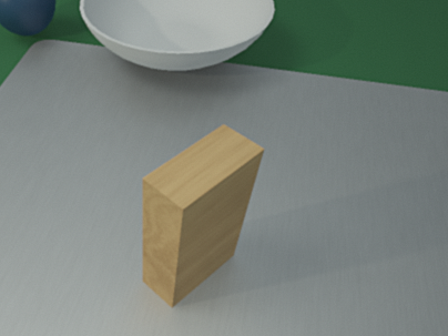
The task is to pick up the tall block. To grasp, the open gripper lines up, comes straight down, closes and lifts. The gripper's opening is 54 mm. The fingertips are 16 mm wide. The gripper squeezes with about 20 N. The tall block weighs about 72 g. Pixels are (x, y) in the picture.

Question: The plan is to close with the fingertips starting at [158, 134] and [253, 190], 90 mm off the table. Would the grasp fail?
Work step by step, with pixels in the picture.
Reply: Way in: clear.
Between the pads: nothing. They close 3 mm short of it.
Answer: Yes
